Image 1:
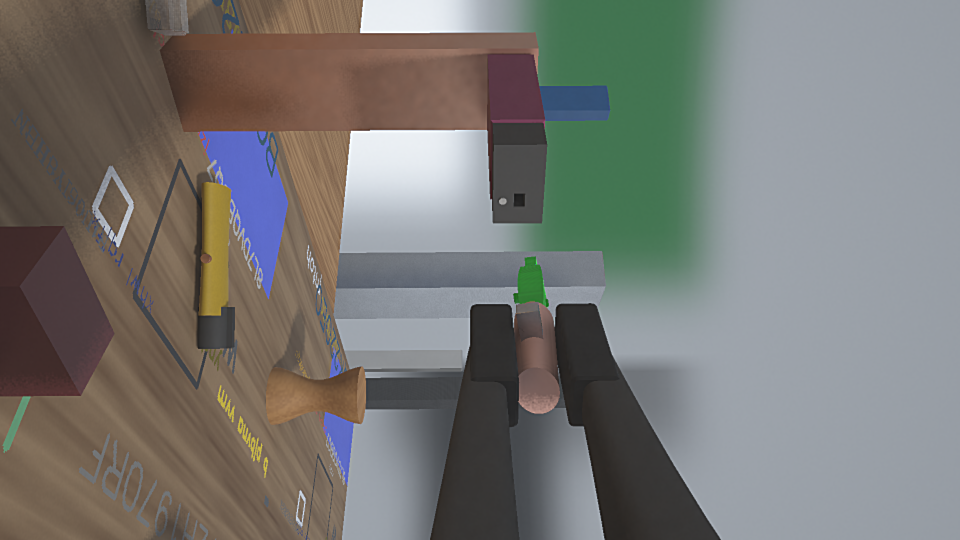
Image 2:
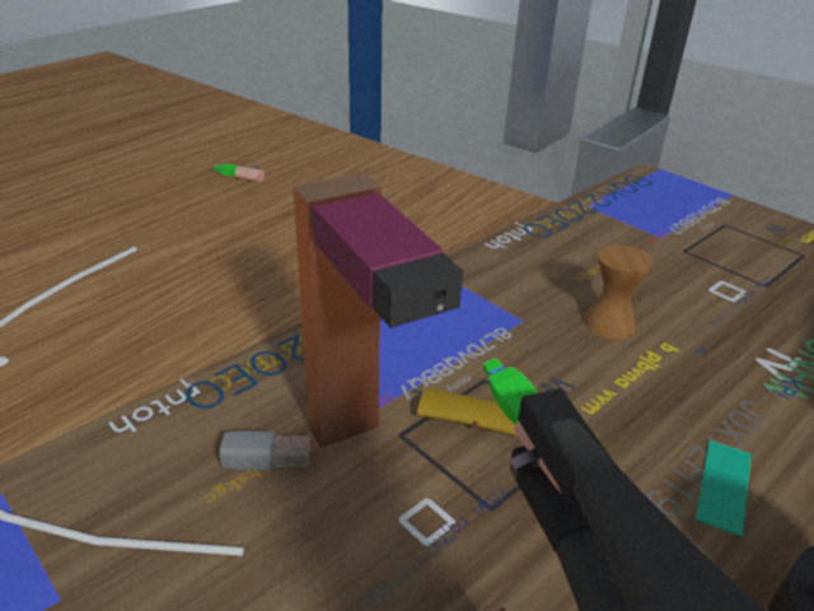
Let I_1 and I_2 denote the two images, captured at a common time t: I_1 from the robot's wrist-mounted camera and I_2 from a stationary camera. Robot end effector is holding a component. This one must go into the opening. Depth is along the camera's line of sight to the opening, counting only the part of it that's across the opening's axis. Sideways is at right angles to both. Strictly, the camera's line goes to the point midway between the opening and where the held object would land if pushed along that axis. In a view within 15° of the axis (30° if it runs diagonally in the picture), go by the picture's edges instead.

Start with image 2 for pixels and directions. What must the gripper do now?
Tilt the component's tail end 5° toward the top of the picture, pivoting on its tip. Roll it 10° clockwise, as seen from its tail end. Move the component 3.9 mm toward the top of the picture and 4.0 mm away from the viewer. Then slide it straight in.
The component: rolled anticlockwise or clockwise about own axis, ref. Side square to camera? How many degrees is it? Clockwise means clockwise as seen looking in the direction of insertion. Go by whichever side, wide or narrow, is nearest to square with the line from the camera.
Can't tell exactly from this view: probably between 28° clockwise and 5° anticlockwise. A closer look or another angle would help.
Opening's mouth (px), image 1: (519, 200)
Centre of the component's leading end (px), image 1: (531, 263)
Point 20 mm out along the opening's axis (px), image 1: (523, 245)
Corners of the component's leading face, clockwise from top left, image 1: (524, 257), (535, 255), (537, 269), (527, 271)
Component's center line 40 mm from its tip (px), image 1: (537, 388)
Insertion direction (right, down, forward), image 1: [-0.01, -0.63, 0.78]
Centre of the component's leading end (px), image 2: (489, 363)
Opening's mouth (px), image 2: (440, 295)
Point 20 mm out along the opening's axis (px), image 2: (477, 331)
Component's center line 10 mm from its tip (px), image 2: (509, 388)
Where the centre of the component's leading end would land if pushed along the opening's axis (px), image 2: (424, 297)
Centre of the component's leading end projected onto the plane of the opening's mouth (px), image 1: (522, 183)
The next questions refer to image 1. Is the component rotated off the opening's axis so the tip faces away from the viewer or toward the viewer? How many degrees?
Away, 4°
